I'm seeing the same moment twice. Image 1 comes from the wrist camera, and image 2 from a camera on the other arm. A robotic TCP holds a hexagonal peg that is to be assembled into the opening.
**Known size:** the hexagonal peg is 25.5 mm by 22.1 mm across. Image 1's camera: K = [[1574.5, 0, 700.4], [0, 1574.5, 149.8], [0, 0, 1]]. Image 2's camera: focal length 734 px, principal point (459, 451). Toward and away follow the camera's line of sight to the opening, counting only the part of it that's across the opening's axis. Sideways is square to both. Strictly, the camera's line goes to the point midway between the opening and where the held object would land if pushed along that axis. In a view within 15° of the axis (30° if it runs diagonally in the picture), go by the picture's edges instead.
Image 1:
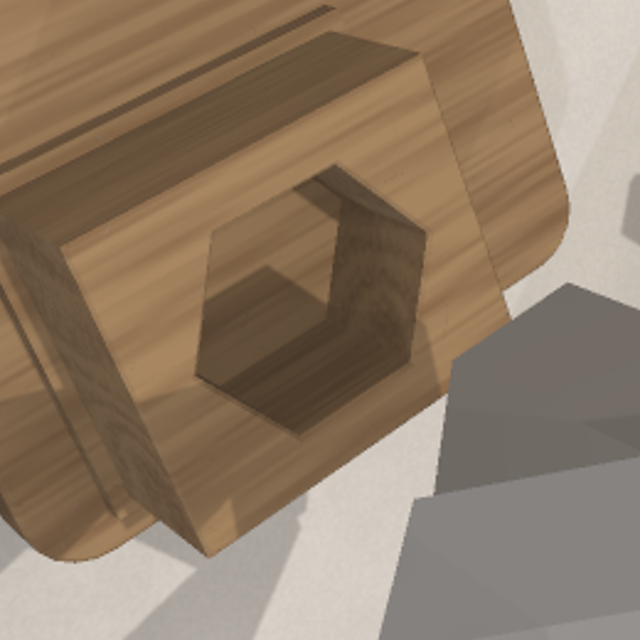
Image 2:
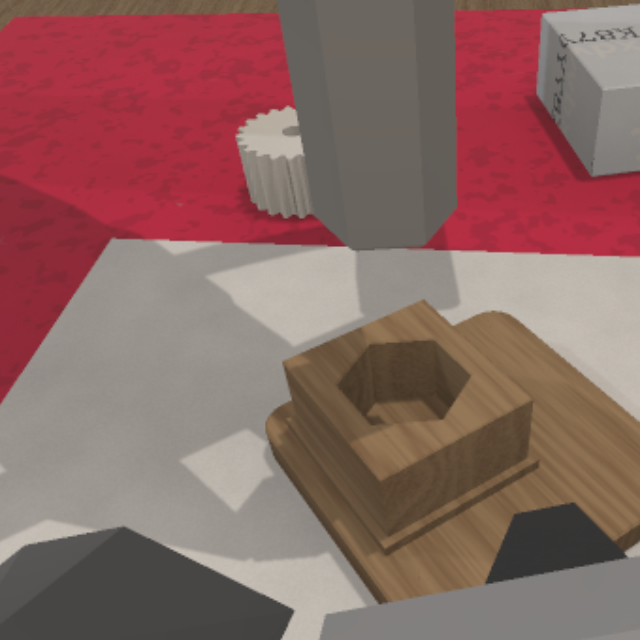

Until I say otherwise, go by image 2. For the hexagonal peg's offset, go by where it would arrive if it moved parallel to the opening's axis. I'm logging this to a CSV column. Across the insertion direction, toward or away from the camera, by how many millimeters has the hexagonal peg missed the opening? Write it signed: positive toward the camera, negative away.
-1

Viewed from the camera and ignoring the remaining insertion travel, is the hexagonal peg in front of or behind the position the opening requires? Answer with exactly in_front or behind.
behind

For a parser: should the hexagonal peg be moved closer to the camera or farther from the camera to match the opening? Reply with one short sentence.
It should be moved closer to the camera.
